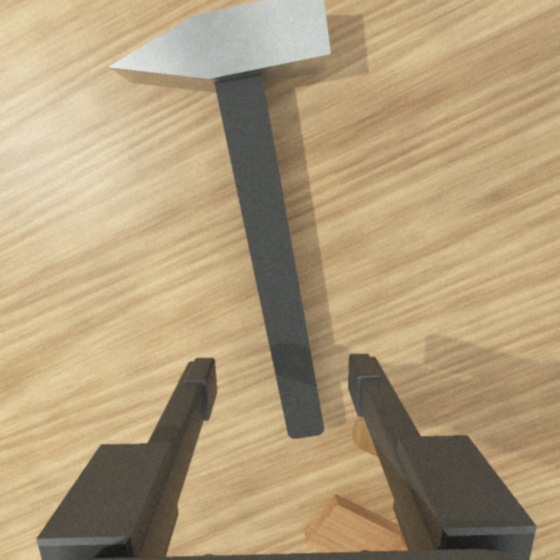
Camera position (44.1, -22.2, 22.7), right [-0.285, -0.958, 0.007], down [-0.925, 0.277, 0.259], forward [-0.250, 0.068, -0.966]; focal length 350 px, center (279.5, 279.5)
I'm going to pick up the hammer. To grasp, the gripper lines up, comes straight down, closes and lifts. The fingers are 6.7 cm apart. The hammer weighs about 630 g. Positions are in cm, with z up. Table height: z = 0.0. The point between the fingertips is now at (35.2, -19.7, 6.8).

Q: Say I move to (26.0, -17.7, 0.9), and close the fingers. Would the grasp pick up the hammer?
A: No.
